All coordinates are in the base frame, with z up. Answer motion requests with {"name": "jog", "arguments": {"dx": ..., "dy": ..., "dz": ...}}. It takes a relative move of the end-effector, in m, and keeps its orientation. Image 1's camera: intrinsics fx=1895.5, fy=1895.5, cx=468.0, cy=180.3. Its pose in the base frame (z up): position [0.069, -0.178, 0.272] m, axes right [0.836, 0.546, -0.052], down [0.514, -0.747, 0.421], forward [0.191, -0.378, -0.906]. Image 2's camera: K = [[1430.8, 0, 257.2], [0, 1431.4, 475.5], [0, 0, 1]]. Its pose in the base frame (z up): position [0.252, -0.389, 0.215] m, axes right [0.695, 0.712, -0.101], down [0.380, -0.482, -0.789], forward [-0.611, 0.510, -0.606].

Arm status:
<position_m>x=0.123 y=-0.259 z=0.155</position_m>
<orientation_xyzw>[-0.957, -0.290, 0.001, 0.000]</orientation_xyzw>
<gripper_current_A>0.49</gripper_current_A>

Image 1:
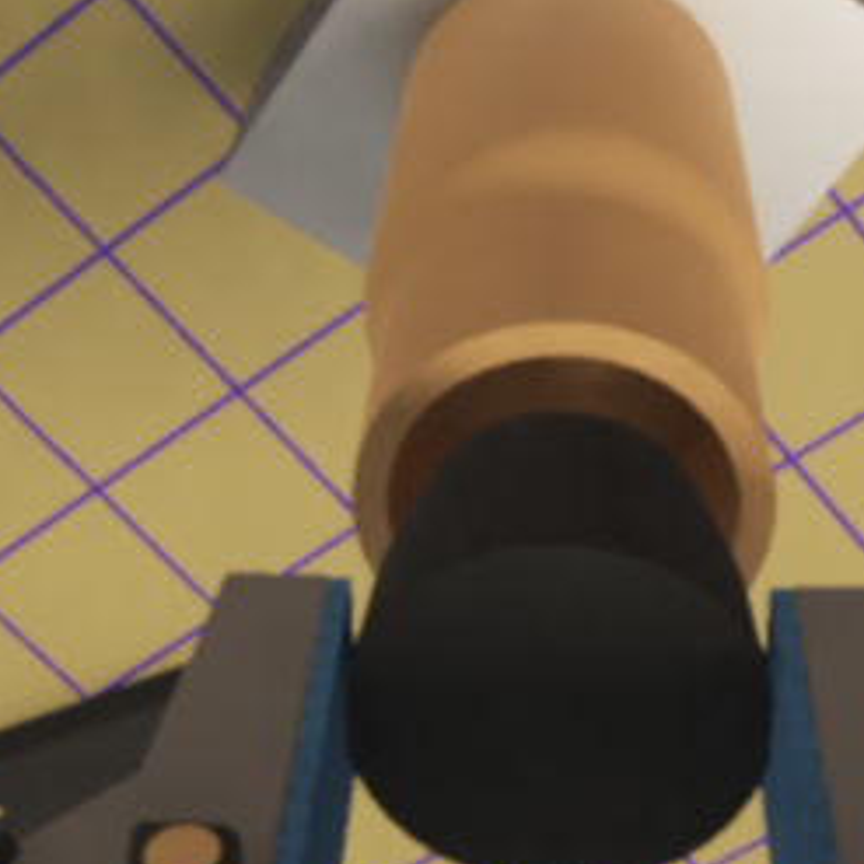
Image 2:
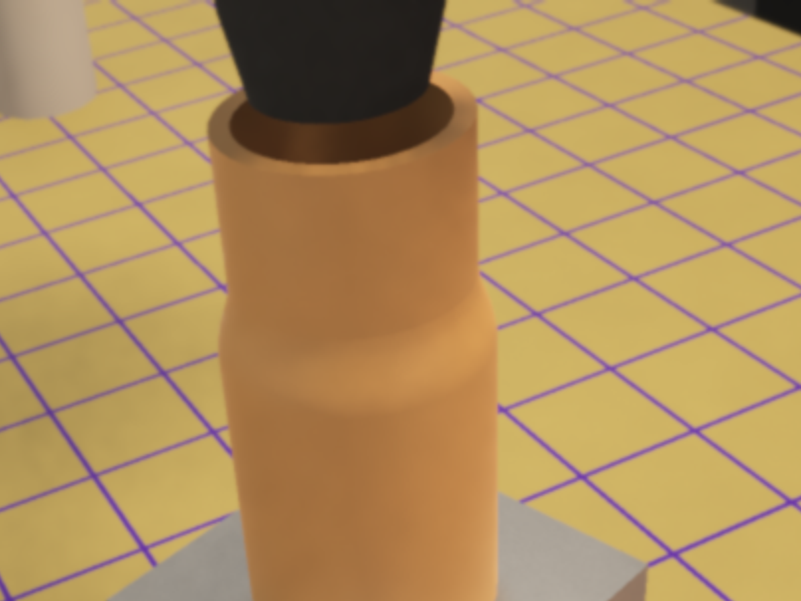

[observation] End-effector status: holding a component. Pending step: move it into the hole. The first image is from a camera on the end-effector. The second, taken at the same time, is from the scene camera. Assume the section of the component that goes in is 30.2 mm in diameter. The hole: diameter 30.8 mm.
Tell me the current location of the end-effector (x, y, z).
x=0.123 y=-0.259 z=0.155

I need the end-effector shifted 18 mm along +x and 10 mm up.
{"name": "jog", "arguments": {"dx": 0.018, "dy": 0.000, "dz": 0.010}}

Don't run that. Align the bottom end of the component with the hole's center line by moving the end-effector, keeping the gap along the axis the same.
{"name": "jog", "arguments": {"dx": 0.000, "dy": 0.000, "dz": 0.000}}
